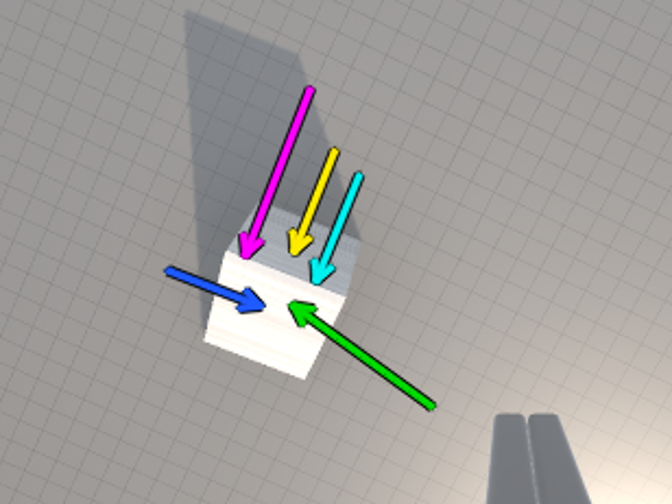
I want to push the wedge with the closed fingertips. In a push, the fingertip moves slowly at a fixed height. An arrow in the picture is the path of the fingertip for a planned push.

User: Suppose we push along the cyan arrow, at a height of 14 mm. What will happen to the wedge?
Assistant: It slides, and turns clockwise by about 20° (seen from above).
